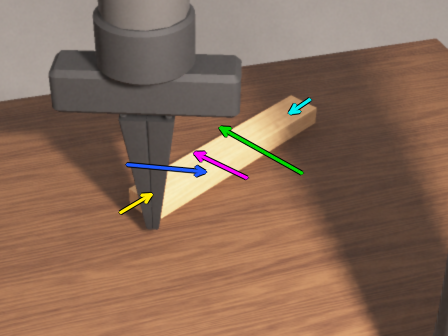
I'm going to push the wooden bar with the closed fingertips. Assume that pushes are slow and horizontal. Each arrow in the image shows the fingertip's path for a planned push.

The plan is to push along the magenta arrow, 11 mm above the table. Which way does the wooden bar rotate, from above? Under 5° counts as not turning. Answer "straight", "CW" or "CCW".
CW
